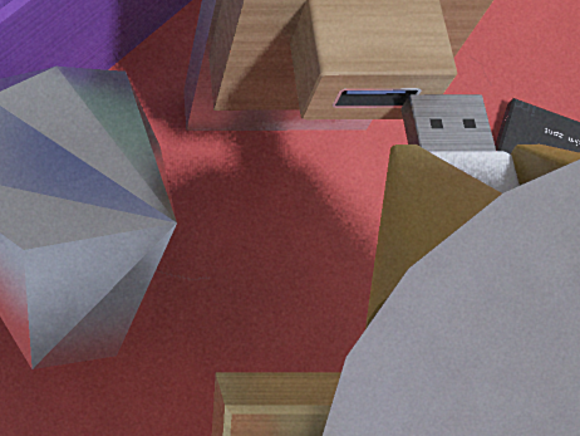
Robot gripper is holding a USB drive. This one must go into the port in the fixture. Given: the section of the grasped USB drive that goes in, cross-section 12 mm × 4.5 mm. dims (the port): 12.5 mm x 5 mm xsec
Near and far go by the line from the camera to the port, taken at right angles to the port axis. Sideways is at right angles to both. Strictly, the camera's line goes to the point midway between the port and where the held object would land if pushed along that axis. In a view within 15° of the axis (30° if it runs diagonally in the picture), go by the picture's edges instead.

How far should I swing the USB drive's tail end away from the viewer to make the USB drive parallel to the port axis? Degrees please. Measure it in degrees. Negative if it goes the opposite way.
0

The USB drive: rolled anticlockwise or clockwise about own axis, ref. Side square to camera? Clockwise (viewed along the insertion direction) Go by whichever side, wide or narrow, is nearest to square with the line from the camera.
clockwise

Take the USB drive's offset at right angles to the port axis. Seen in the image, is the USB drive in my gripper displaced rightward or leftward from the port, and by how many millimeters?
Rightward, 10 mm

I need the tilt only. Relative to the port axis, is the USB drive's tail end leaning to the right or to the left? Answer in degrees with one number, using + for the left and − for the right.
0

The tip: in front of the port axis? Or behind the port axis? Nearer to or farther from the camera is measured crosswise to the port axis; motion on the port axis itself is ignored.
behind

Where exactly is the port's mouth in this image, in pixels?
(376, 98)

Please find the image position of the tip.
(440, 100)

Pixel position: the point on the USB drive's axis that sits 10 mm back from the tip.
(452, 153)

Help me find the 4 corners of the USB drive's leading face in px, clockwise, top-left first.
(409, 93), (482, 93), (471, 107), (399, 107)

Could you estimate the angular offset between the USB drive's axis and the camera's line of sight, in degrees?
61

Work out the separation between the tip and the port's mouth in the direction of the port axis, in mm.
0

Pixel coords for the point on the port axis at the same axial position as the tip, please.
(376, 99)

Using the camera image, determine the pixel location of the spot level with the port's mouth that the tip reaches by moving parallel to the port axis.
(440, 99)
